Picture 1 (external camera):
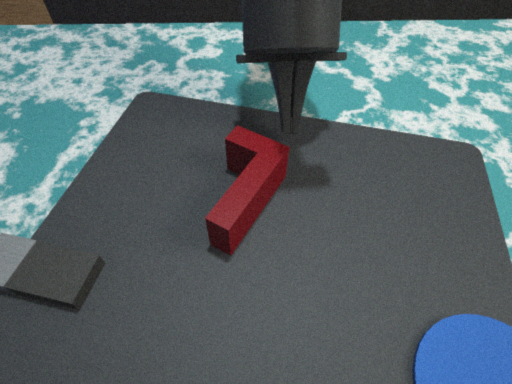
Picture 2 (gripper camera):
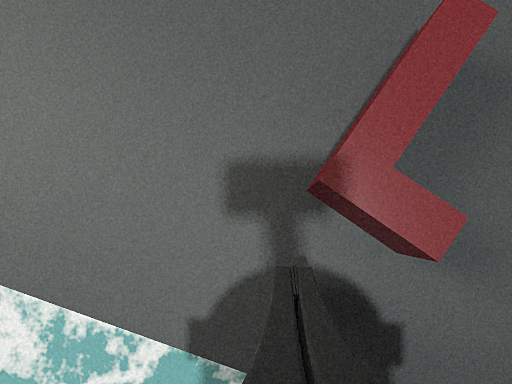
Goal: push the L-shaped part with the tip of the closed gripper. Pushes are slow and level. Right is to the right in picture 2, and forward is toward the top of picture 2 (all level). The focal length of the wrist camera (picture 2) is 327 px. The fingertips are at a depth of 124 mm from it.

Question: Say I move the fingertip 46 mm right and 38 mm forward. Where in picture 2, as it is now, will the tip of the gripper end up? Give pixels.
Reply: [411, 181]

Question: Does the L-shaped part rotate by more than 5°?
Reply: Yes

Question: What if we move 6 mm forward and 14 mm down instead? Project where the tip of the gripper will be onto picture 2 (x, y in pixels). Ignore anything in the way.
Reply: [290, 261]

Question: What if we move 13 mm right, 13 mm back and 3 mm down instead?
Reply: [326, 314]

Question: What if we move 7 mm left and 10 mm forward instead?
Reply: [273, 255]

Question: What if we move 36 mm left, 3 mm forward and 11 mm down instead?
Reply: [203, 268]
